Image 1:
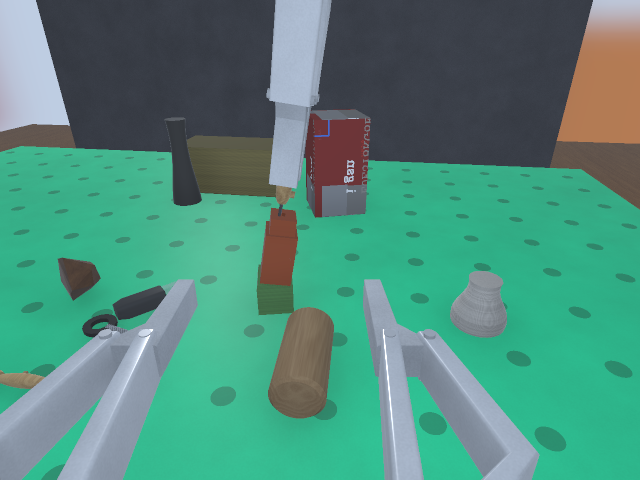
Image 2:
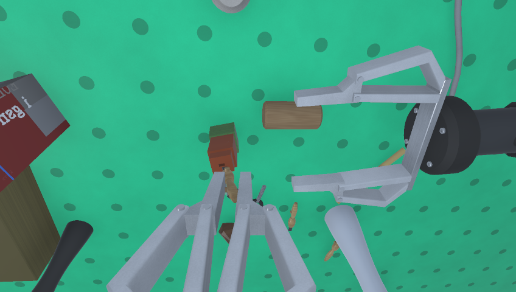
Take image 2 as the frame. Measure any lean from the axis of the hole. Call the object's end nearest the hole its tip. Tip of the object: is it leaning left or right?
Left.
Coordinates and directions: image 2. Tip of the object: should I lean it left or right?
Right.
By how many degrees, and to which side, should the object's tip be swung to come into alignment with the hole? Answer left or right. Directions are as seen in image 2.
10.0 degrees, right
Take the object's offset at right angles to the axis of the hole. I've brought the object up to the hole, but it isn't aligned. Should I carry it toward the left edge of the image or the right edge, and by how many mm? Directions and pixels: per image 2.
The left edge, 2.6 mm
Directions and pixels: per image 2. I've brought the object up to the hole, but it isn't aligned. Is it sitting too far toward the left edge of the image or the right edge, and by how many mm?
The right edge, 2.6 mm
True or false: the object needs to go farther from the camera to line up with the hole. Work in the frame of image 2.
False
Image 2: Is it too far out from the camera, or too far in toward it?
Too far out from the camera, 1.9 mm.
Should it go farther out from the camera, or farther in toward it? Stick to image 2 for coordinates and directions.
Farther in toward the camera, 1.9 mm.
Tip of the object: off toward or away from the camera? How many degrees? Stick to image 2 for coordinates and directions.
Away, 4.2°
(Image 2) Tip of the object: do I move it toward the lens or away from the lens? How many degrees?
Toward the lens, 4.2°
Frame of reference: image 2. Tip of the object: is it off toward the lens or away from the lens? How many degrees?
Away from the lens, 4.2°
